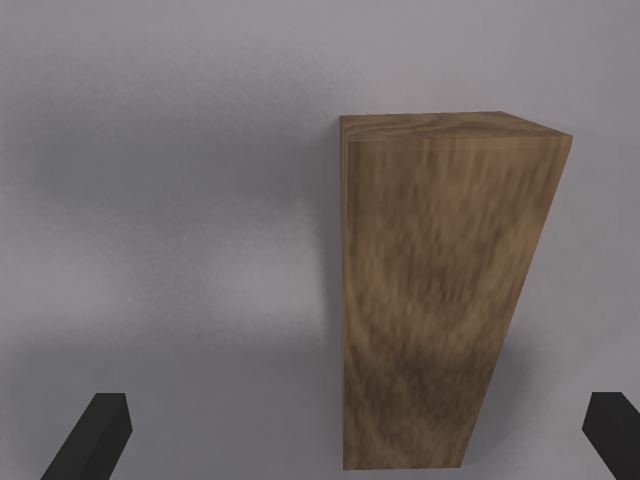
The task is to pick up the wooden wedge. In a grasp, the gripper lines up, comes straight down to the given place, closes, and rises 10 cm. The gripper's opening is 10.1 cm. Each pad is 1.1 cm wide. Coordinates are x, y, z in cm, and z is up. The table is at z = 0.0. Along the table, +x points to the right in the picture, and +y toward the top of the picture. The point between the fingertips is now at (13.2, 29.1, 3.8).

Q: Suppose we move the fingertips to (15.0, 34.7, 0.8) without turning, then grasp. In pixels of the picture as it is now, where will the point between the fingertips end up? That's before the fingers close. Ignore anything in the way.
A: (430, 133)

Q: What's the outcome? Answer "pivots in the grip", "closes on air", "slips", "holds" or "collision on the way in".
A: holds
